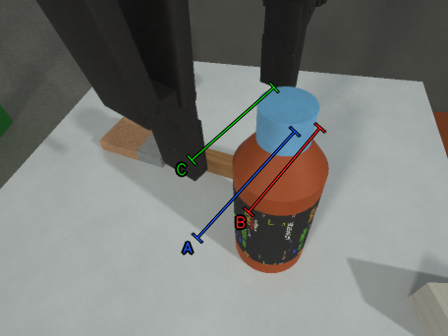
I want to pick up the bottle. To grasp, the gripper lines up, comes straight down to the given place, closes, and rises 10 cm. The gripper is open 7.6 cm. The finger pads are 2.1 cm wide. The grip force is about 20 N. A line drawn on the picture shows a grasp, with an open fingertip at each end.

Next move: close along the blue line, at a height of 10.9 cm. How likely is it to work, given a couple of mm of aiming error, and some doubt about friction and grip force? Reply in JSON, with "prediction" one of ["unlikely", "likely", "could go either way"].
{"prediction": "unlikely"}
